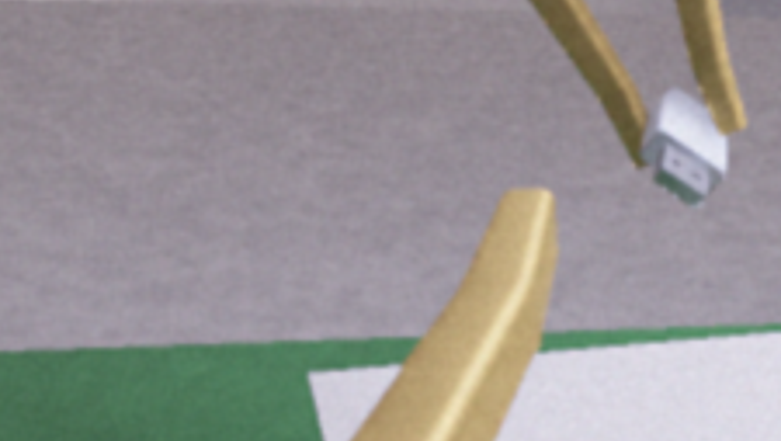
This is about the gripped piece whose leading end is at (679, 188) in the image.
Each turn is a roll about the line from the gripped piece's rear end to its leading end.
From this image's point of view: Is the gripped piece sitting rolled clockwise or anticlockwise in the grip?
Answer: anticlockwise
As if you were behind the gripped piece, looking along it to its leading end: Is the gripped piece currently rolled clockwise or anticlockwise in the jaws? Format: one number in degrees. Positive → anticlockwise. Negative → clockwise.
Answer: -29
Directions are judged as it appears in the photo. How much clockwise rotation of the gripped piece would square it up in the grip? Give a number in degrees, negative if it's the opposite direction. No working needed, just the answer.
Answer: +29
